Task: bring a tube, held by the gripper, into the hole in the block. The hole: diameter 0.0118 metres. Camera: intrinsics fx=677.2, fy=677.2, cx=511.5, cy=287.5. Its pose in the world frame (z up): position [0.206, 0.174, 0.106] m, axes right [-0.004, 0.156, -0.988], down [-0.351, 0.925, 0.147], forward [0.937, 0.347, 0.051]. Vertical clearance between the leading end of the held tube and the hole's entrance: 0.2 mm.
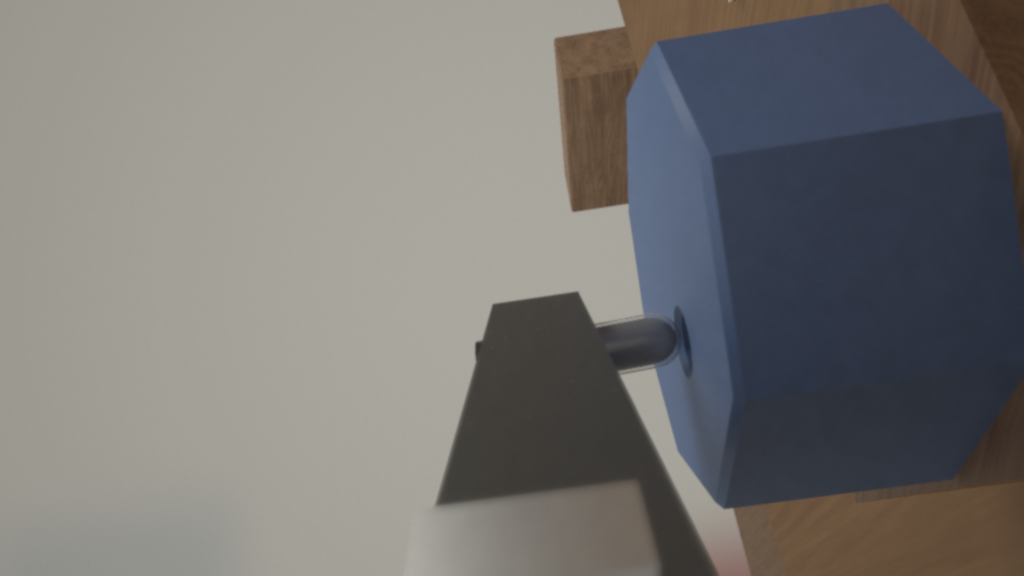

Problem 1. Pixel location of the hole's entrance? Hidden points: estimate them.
[682, 342]
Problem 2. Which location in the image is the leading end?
[679, 335]
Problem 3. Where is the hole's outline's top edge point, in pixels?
[677, 311]
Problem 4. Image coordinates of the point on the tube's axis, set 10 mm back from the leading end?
[628, 345]
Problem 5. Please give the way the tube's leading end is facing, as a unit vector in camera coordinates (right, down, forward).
[0.98, -0.20, -0.07]
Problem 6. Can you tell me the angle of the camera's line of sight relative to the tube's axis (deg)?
81 deg
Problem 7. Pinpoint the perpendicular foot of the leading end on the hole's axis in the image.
[681, 342]
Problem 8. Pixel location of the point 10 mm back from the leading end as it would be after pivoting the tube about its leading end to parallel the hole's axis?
[628, 342]
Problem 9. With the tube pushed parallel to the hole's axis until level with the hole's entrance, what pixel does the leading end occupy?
[680, 335]
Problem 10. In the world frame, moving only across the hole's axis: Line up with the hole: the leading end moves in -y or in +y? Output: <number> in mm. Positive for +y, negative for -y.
1.0
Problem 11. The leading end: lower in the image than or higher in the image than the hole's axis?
Higher
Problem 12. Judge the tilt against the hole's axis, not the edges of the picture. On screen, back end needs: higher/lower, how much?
Higher, 3°
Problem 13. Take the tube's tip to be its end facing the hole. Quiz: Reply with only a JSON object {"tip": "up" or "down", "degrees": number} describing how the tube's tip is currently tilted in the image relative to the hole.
{"tip": "up", "degrees": 3}
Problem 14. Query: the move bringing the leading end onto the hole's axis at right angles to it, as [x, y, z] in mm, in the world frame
[-1.1, 1.0, 0.0]
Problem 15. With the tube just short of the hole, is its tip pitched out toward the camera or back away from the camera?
Out toward the camera
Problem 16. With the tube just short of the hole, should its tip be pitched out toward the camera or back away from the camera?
Back away from the camera
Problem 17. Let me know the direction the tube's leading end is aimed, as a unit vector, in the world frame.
[0.00, -0.05, -1.00]
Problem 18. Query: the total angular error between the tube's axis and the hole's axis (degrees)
3 deg
